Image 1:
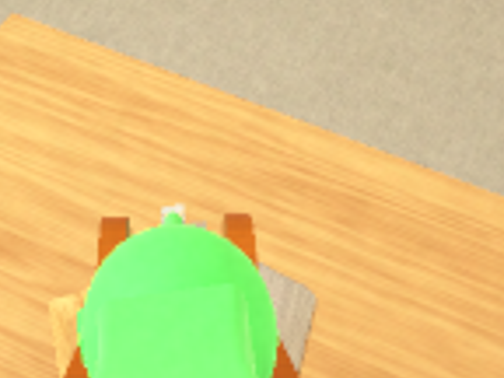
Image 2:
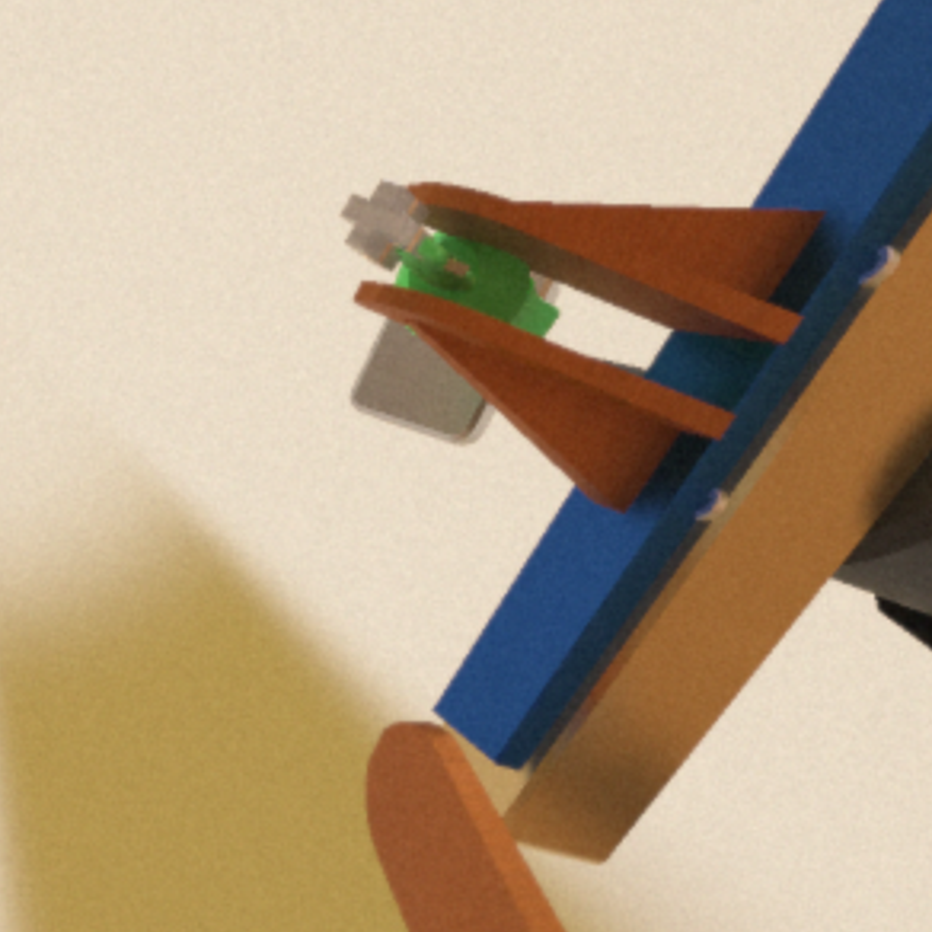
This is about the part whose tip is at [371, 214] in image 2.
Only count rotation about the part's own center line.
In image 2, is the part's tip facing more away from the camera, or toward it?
Toward

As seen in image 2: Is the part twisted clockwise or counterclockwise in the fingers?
Clockwise

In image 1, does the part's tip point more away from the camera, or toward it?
Away

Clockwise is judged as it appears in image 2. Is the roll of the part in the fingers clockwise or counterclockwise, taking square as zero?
Clockwise
